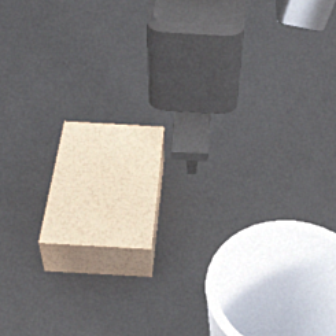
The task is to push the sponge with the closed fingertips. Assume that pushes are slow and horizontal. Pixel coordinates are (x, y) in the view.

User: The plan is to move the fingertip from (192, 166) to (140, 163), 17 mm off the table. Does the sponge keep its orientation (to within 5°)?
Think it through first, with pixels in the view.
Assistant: In the view, it goes mostly left.
The center of mass is at (106, 196). Projected to the push's height, it's at (106, 191).
The push's line passes above the center of mass.
Pushing left, above the center of mass, turns it counterclockwise.
Answer: No.
